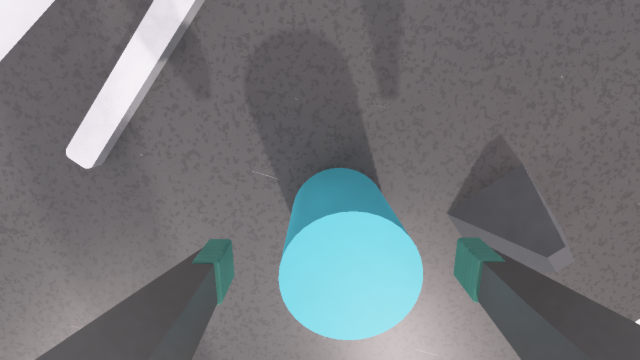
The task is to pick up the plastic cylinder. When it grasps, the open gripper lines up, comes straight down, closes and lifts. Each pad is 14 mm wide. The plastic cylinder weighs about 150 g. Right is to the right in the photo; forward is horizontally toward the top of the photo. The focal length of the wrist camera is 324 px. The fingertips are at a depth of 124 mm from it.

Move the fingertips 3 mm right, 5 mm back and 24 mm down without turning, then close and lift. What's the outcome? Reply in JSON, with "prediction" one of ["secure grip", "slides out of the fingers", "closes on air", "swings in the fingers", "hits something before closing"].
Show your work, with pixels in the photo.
Open fingertips: (254, 242) and (439, 241)
Their height above the table: 42 mm
Way in: clear.
The fingers overlap it by 28 mm from their tips.
Width at the pads: 53 mm
Once gripped, the pads press on it head-on.
Weight: about 150 g
Center of mass: (343, 238), 2 mm horizontally from the middle of where it's gripped
The pads can hold that.
Answer: {"prediction": "secure grip"}

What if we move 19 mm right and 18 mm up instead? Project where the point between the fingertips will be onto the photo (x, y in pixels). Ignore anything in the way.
(405, 284)

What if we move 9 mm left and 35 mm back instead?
(319, 334)
